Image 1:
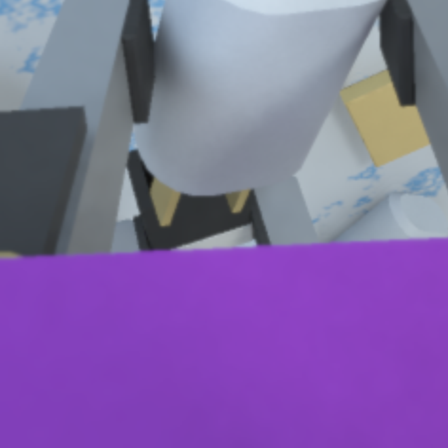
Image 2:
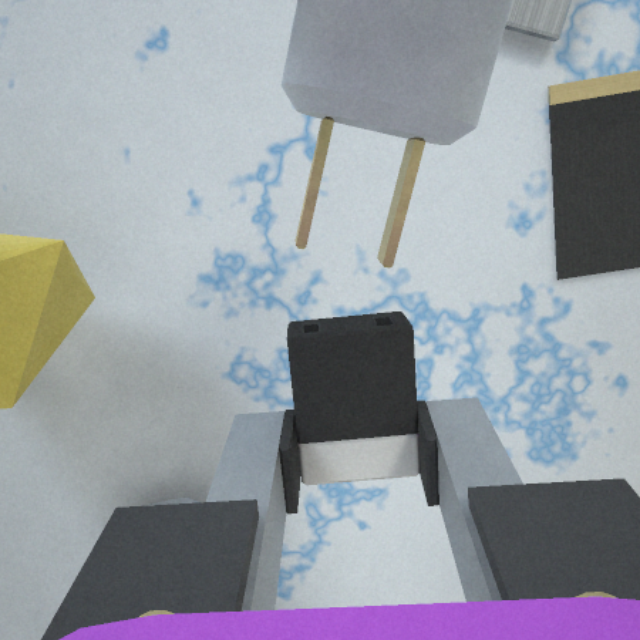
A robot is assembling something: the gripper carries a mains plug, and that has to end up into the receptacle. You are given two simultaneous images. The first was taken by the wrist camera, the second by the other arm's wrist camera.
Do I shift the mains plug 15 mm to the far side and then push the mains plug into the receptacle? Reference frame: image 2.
No. Tilt the mains plug's back end 18 degrees left, pivoting on its tip. Then make that move, and push it straight in.
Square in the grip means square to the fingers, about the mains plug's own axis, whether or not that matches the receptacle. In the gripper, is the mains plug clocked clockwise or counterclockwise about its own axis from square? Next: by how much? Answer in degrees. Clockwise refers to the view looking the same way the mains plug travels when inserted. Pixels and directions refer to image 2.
counterclockwise, 18 degrees
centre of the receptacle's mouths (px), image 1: (183, 164)
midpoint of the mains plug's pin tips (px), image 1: (194, 202)
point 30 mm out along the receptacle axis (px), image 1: (162, 75)
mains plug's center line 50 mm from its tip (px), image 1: (269, 5)
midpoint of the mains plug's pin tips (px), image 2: (342, 255)
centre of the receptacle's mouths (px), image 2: (347, 323)
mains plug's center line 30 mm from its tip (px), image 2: (395, 34)
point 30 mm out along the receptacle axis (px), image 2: (333, 141)
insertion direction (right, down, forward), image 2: [0.10, 0.95, 0.29]
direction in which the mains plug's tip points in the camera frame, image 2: [-0.21, 0.93, 0.31]
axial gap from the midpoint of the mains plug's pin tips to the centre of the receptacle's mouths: 14 mm
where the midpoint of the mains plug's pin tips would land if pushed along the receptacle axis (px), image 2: (349, 345)
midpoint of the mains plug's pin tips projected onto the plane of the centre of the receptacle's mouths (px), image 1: (203, 238)
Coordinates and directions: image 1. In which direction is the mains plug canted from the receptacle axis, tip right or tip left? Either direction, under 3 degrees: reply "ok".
left
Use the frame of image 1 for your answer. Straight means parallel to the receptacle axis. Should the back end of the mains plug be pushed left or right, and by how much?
Left, 18°
